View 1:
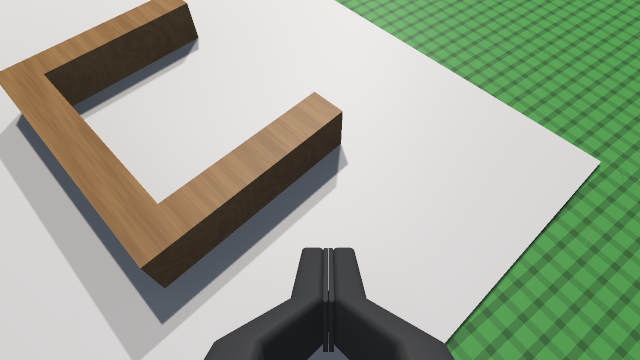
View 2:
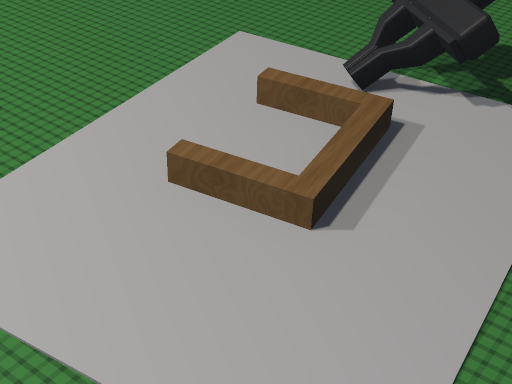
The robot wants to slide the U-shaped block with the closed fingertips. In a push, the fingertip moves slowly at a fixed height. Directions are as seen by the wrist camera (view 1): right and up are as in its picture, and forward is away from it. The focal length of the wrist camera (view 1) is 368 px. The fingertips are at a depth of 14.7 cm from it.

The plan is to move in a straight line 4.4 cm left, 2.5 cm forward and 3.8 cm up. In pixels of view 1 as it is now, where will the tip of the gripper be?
(232, 177)

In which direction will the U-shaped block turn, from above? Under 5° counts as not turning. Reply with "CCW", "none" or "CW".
none
